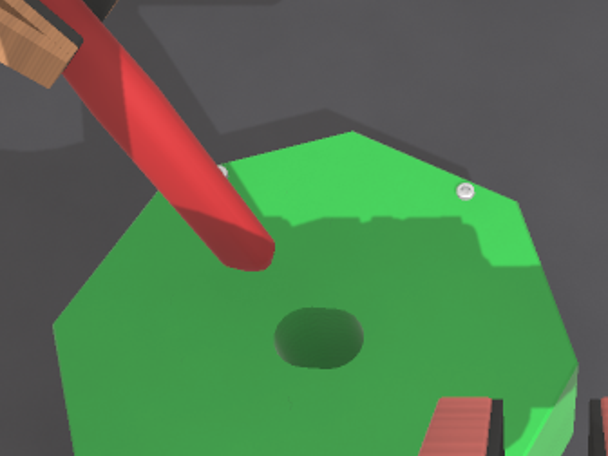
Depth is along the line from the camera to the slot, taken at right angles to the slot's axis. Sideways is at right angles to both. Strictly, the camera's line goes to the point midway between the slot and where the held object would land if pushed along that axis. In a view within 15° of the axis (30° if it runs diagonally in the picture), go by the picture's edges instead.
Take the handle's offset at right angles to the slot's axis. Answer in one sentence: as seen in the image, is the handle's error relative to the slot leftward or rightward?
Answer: Its error is leftward.
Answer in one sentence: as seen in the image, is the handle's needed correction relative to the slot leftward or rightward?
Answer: Its needed correction is rightward.
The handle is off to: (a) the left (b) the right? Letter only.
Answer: a
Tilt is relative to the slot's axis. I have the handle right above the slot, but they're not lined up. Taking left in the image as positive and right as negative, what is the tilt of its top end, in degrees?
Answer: 10°
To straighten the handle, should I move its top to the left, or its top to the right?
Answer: Top to the right
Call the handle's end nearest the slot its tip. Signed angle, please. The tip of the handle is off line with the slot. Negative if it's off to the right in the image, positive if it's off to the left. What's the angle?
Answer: -10°
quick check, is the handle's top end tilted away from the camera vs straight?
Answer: yes
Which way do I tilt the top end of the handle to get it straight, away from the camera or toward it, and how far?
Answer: Toward the camera, 6 degrees
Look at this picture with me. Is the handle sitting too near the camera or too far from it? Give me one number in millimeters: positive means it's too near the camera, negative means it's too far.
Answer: -15.4 mm
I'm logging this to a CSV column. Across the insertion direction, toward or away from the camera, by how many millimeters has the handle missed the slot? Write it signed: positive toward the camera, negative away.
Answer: -15.4
